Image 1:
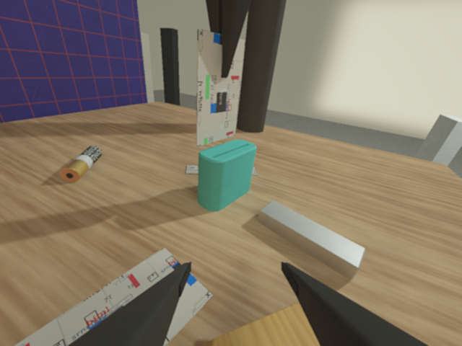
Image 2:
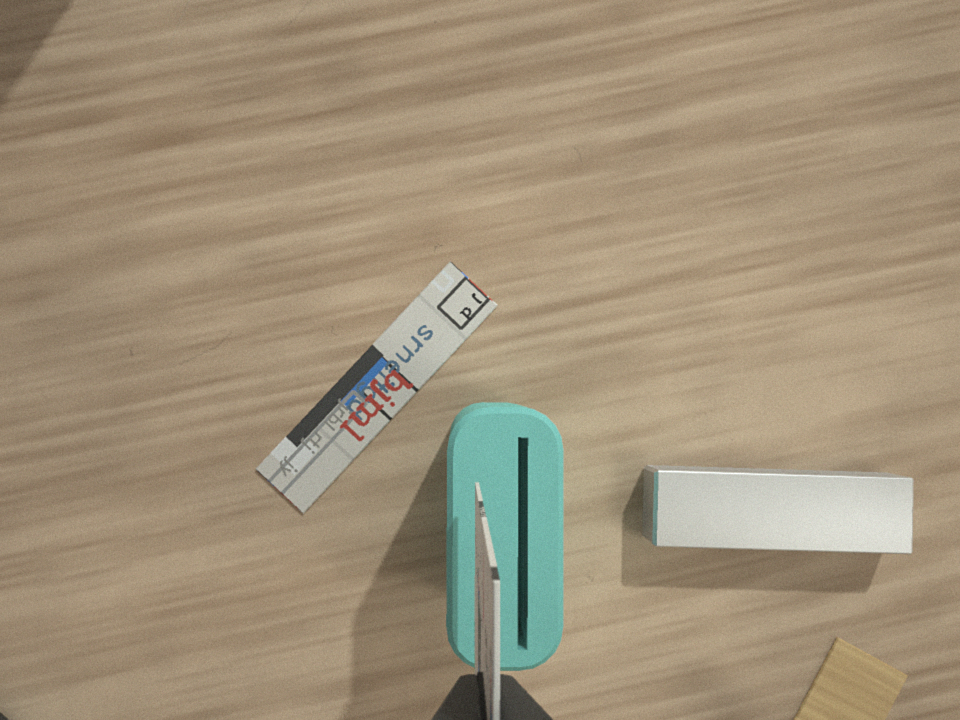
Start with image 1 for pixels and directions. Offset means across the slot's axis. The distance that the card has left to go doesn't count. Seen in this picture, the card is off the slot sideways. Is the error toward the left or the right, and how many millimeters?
Toward the left, 16 mm
